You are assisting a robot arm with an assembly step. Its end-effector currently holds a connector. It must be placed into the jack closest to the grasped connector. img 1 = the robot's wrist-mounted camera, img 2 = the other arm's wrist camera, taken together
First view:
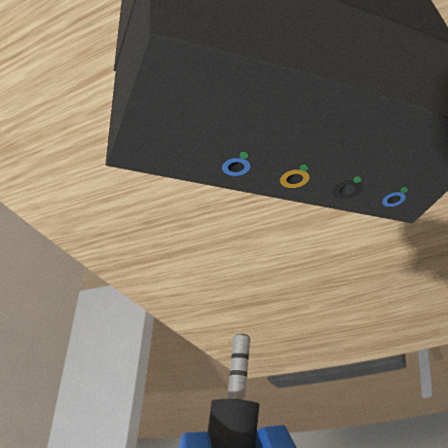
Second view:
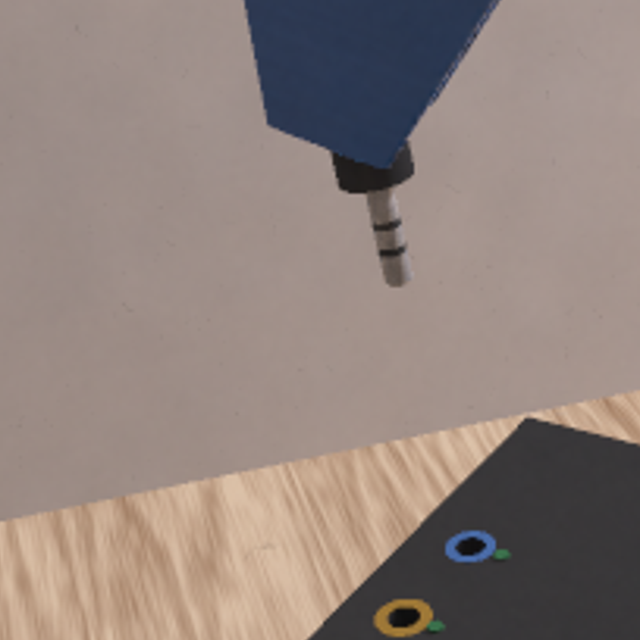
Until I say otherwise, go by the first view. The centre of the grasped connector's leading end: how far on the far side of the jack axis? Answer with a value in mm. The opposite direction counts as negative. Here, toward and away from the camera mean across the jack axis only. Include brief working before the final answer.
The first view: leading end at (242, 335), jack at (236, 167)
The second view: leading end at (399, 283), jack at (470, 546)
Let g be the gap along the axis, d the offset away from the first view's camera, and s the offset to the right in the first view
s ≈ -1.0 mm
In the first view it looks 33.9 mm out along the axis: 0.79 g + 0.62 d = 33.9
In the second view it looks -3.6 mm across the axis (right is positive): -0.98 d - 0.21 s = -3.6
Solving: g = 39.9 mm, d = 3.9 mm
Answer: 3.9
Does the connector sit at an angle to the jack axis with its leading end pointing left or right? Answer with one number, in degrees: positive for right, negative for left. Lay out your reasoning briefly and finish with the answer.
Leading end at (242, 335)
20 mm back along its center line: (232, 432)
If it were straight, that would be at (243, 431)
The difference has a component of 11.8 px left
At about 5.26 px/mm, that's 11.8 / 5.26 = 2.2 mm
Its back end leans asin(2.2 / 20) = 6° that way, so its leading end points right
Answer: 6
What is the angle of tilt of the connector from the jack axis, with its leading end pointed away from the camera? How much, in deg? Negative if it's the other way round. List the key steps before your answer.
If it were straight, the connector would be seen about 70° from end-on
It's seen about 75° from end-on
Its back end leans 75 - 70 = 5° away from the camera, so its leading end points towards the camera
Answer: -5
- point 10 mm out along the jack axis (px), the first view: (239, 202)
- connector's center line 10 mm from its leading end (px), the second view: (383, 208)
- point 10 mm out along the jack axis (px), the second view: (460, 485)
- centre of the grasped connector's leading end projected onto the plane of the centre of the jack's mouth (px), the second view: (442, 542)
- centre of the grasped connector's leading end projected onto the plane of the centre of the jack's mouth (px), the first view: (233, 177)
